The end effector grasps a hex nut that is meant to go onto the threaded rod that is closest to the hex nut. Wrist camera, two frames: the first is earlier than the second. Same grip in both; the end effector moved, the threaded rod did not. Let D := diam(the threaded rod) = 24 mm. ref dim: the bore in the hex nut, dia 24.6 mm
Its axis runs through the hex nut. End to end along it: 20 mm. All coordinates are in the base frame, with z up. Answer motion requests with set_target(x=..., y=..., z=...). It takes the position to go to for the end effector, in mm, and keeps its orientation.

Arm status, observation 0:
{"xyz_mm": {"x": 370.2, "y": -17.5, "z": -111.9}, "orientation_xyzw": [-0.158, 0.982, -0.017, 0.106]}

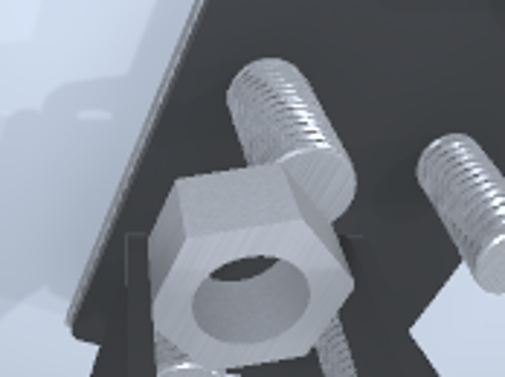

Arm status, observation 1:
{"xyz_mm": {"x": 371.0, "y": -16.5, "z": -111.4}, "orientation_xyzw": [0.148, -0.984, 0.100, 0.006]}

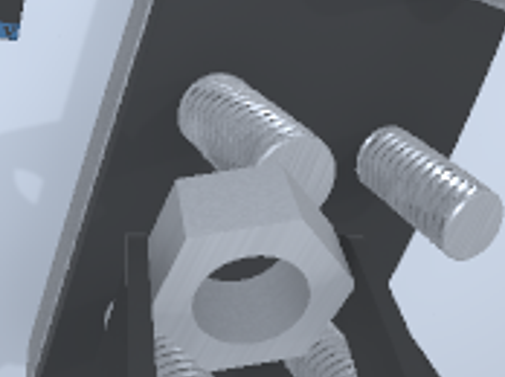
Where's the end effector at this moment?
{"x": 371.0, "y": -16.5, "z": -111.4}
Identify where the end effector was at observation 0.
{"x": 370.2, "y": -17.5, "z": -111.9}
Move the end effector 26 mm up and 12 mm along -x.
set_target(x=359.0, y=-16.5, z=-85.4)
